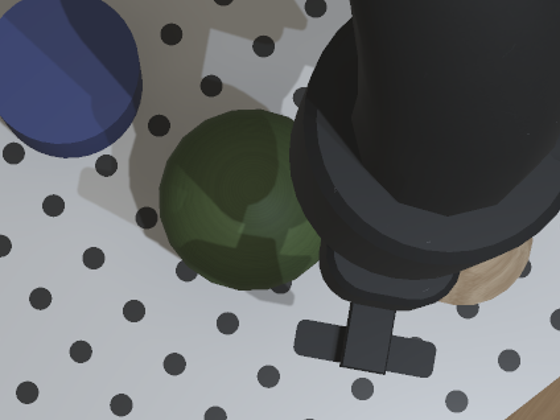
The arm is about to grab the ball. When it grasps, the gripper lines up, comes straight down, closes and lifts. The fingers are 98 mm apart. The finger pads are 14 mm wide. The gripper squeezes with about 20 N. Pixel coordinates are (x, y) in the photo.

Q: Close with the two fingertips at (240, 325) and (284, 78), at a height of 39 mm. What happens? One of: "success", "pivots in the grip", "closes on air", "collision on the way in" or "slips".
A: success
